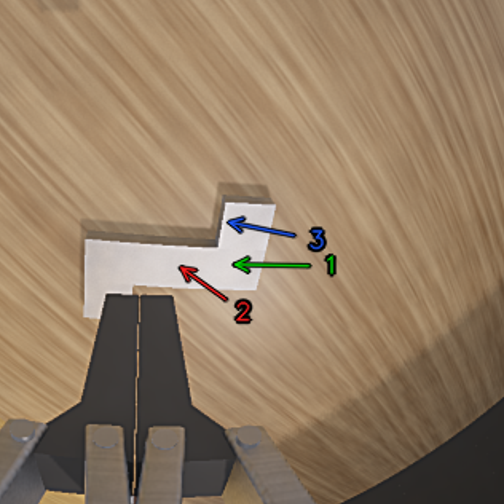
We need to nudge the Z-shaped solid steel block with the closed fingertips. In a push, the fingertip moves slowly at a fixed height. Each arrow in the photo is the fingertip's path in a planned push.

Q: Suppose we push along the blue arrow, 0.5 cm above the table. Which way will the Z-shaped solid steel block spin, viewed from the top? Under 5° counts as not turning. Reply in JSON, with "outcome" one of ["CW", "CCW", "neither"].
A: {"outcome": "CCW"}
